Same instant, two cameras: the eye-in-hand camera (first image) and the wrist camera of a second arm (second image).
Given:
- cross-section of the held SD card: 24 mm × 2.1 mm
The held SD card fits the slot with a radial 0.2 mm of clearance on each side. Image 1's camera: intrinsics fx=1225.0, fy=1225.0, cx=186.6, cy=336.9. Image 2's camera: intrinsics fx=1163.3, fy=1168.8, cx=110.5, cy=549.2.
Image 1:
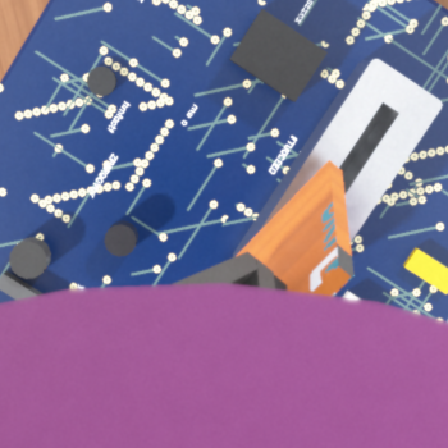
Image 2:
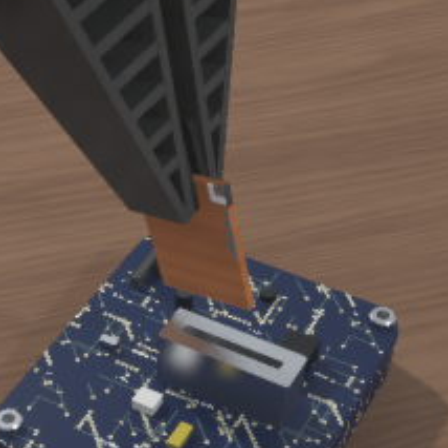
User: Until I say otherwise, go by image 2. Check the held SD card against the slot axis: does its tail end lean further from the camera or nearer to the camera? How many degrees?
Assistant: Further, 1°
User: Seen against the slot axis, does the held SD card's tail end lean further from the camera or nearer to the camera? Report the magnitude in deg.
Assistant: Further, 1°
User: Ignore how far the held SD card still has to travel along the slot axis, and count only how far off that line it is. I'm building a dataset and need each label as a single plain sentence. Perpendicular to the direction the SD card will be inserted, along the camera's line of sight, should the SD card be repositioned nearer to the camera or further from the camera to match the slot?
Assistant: It should be repositioned nearer to the camera.
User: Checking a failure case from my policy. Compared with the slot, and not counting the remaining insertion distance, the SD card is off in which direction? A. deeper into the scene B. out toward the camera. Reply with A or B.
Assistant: A
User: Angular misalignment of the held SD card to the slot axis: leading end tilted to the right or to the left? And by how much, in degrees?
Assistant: Right, 15°
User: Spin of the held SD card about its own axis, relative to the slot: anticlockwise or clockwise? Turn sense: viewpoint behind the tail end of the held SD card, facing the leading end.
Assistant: Clockwise
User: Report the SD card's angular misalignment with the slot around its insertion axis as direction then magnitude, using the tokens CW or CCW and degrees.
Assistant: CW 9
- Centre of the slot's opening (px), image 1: (337, 188)
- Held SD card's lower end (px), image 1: (268, 233)
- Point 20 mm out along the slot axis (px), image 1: (355, 203)
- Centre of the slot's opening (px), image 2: (232, 346)
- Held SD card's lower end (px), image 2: (208, 295)
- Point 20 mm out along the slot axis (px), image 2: (240, 277)
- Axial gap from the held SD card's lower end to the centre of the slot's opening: 7.2 mm
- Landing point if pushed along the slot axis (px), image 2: (206, 319)
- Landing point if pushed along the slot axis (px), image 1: (265, 227)
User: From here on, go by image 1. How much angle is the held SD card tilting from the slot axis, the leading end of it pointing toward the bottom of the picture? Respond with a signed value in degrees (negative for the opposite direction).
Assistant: -15
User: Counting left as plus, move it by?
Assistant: -9.1 mm
